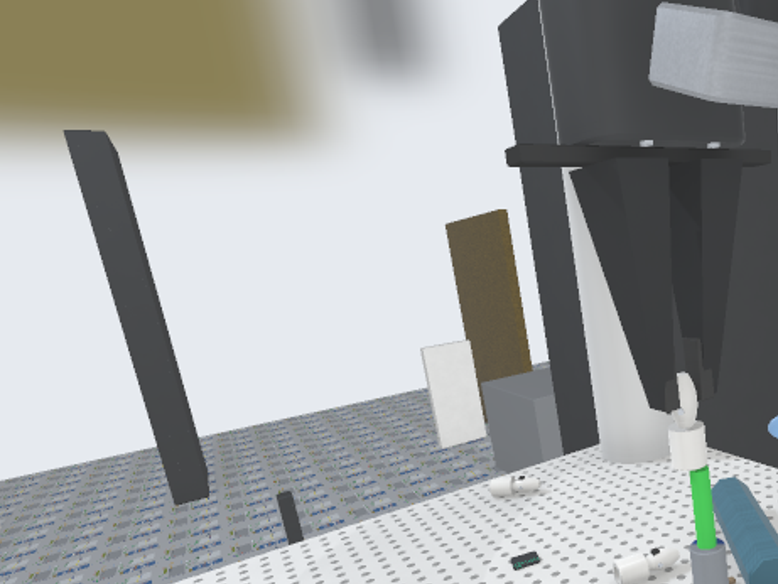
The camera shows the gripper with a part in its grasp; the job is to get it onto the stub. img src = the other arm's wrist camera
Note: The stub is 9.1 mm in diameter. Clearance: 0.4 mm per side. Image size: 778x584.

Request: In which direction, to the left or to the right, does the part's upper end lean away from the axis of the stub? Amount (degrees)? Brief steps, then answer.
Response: Leading end at [689, 464]
30 mm back along its center line: [682, 399]
If it were straight, that would be at [682, 399]
The difference has a component of 0.0 px to the right
At about 2.28 px/mm, that's 0.0 / 2.28 = 0.0 mm
Its upper end leans asin(0.0 / 30) = 0° that way
=> 0 deg
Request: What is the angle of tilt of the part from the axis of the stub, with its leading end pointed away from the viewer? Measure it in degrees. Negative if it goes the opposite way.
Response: 0
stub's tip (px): [698, 468]
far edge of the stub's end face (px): [698, 464]
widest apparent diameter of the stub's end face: 20 px
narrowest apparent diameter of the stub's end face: 7 px
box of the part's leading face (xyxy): [672, 457, 707, 471]
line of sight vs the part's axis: 69 deg
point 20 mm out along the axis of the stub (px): [694, 426]
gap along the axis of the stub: 3.6 mm
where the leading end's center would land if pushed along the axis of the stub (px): [690, 471]
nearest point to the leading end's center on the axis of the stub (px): [698, 460]
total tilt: 0 deg
